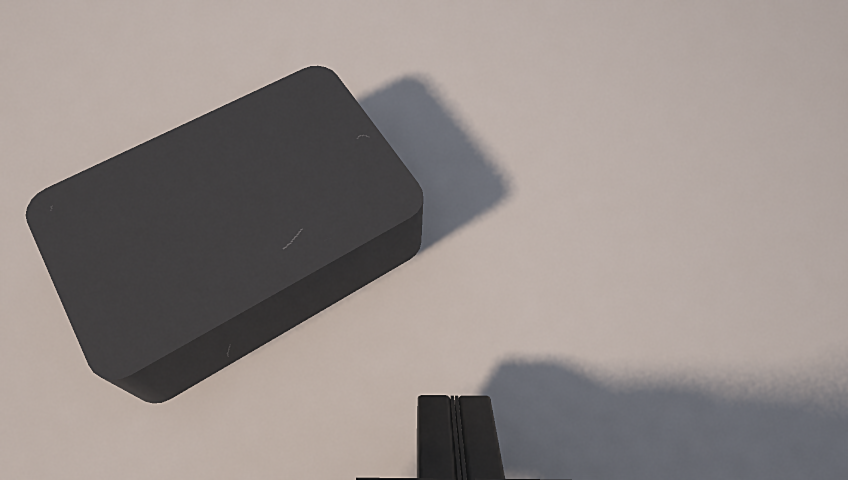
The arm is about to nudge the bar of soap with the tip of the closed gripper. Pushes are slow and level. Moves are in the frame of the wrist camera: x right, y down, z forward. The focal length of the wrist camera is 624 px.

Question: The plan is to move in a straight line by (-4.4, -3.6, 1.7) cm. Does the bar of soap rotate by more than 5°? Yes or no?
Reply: No

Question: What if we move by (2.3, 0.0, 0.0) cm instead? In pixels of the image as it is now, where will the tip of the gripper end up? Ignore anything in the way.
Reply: (556, 420)
